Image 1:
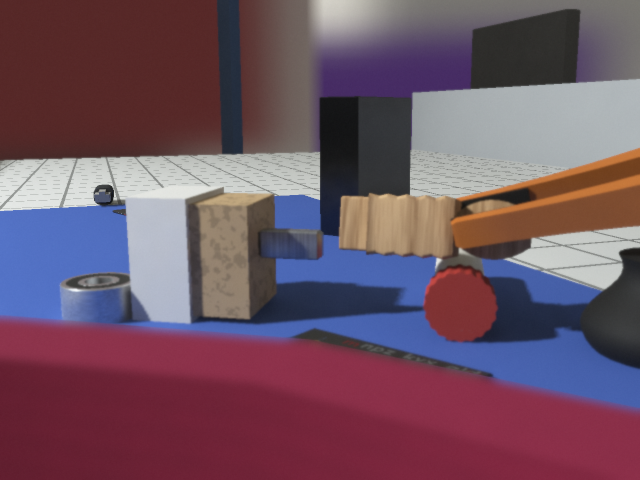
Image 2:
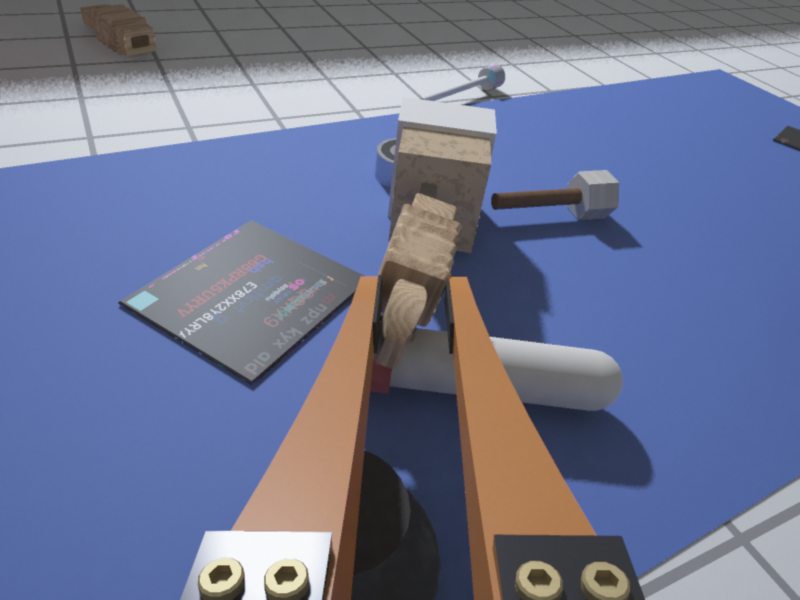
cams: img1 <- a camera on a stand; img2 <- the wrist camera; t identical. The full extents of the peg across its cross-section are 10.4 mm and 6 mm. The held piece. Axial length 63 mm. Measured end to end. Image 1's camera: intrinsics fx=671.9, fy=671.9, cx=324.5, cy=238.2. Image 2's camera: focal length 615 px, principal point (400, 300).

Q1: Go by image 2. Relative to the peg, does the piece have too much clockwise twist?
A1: Yes.

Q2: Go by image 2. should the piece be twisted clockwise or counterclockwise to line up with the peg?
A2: counterclockwise

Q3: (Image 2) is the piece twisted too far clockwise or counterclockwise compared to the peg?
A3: clockwise

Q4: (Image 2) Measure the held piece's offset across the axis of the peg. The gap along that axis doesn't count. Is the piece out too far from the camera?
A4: No

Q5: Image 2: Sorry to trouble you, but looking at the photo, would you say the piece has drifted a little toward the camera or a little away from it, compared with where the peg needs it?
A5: toward

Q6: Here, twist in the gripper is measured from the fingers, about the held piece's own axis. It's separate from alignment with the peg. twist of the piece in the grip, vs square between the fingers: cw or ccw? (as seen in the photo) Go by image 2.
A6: cw

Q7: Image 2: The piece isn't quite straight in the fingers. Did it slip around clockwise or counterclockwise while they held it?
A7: It slipped around clockwise, 17 degrees.

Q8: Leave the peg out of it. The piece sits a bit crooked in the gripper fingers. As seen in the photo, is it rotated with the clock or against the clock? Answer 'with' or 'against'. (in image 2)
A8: with

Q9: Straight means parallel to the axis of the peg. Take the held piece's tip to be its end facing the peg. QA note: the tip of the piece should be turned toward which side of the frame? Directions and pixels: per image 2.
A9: Left

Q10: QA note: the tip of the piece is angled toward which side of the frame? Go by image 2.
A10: Right

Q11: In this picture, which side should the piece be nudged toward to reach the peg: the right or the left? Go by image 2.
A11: It should be nudged toward the left.

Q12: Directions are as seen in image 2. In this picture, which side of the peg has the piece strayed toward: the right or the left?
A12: It has strayed toward the right.
